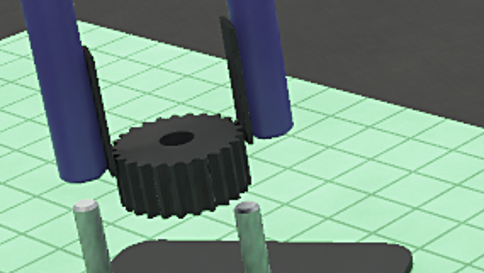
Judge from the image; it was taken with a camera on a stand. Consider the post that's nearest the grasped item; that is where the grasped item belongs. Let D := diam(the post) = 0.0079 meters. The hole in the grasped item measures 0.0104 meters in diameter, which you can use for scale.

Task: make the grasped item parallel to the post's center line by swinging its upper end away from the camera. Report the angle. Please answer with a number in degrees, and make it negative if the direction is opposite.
0
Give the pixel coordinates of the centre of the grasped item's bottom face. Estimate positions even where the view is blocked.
(186, 190)
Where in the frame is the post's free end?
(246, 204)
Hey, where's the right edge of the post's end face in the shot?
(255, 203)
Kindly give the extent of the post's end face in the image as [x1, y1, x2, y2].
[236, 200, 255, 209]
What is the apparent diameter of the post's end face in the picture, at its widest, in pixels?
20 px
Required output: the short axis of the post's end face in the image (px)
8 px
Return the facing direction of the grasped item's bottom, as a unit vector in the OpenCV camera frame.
[0.07, 0.90, 0.44]
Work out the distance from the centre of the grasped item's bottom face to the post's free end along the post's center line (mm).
9.3 mm
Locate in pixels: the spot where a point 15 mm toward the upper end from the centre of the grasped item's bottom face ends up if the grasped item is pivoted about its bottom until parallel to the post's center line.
(177, 143)
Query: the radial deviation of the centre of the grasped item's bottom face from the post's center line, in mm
16.6 mm
